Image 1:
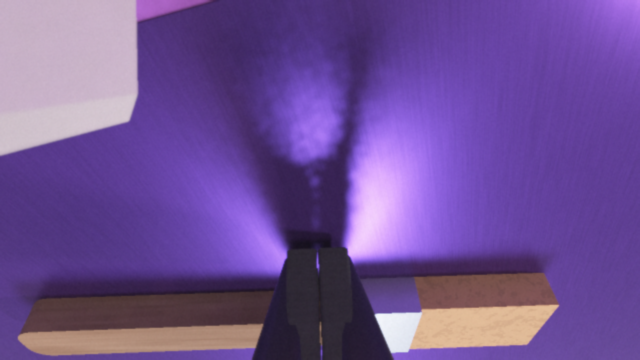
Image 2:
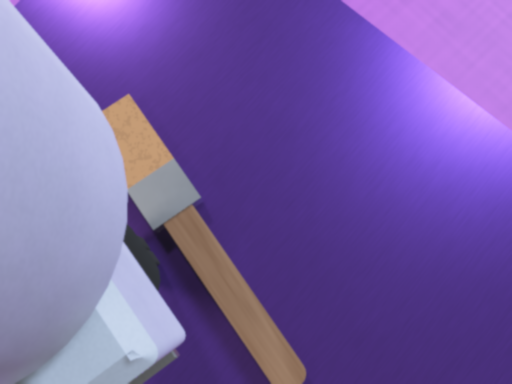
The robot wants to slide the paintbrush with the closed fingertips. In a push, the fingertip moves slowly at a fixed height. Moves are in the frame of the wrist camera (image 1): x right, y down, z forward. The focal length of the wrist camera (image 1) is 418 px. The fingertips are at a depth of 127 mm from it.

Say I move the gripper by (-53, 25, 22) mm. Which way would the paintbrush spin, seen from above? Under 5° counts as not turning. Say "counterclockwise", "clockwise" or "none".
counterclockwise

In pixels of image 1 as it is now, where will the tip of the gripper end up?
(168, 321)

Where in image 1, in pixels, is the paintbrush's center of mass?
(316, 318)
